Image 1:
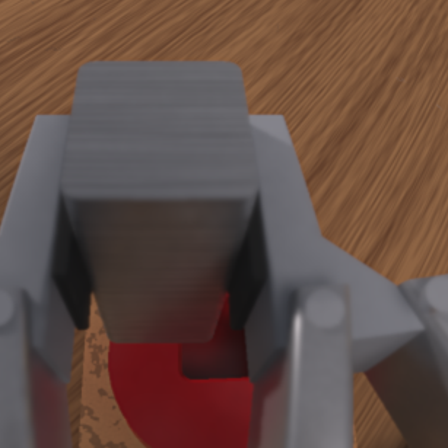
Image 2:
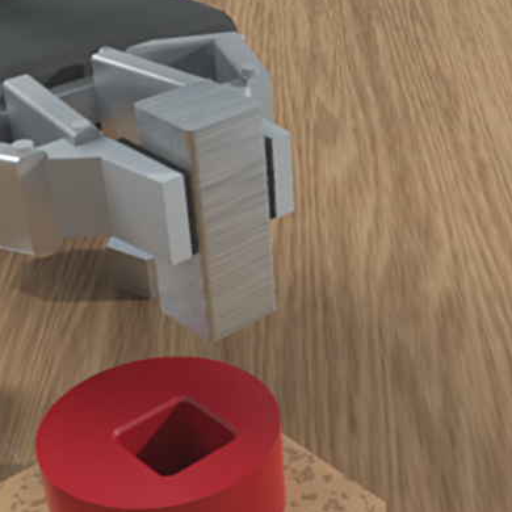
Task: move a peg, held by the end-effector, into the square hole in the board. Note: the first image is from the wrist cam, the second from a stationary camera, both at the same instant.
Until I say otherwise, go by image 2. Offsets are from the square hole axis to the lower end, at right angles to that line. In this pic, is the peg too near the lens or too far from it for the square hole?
Too far
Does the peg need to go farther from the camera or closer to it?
Closer to the camera, by 9.6 mm.
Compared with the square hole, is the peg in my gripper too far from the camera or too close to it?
It's too far from the camera.
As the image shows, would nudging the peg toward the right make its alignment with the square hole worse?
Yes
